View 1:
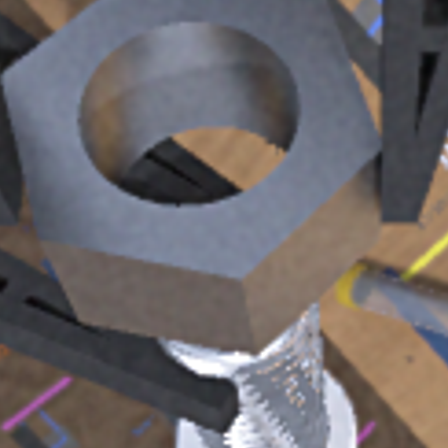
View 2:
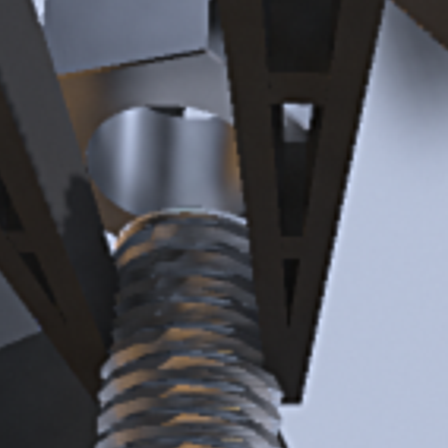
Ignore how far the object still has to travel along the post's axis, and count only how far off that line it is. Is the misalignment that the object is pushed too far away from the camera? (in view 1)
Yes
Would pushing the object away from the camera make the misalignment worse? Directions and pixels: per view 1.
Yes
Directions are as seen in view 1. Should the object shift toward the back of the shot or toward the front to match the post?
Toward the front
